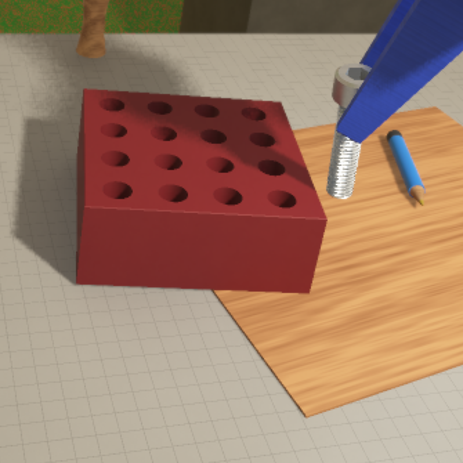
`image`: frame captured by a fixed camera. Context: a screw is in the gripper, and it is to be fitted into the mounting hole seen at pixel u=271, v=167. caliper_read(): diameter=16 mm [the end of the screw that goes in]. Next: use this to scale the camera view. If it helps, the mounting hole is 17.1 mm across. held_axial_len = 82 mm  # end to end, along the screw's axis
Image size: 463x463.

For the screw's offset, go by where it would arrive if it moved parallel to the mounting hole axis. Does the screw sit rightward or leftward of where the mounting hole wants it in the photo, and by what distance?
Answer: Rightward, 41.7 mm
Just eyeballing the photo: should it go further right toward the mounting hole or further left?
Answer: It should go further left.
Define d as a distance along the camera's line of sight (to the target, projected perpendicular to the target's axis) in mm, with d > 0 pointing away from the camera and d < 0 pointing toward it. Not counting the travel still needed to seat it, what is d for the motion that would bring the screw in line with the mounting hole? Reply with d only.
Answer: 11.1
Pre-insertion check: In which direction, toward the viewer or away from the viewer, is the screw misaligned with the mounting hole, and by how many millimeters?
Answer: Toward the viewer, 11.1 mm
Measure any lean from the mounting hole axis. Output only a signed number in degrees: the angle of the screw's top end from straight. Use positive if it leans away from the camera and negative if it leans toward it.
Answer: -6
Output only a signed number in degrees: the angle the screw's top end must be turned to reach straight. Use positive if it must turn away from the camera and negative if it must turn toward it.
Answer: 6
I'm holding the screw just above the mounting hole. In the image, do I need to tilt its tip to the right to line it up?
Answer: No
